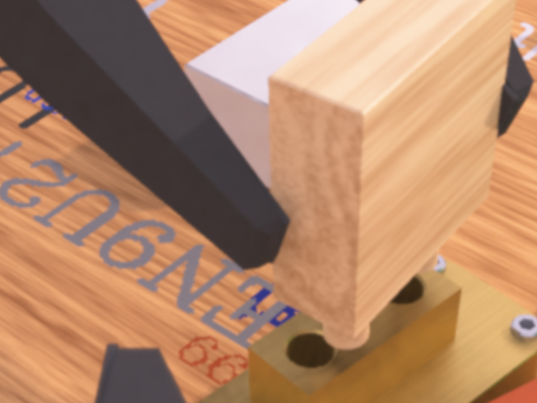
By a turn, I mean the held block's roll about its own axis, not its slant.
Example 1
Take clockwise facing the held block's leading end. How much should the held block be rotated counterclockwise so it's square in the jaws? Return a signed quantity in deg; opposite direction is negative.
18.1
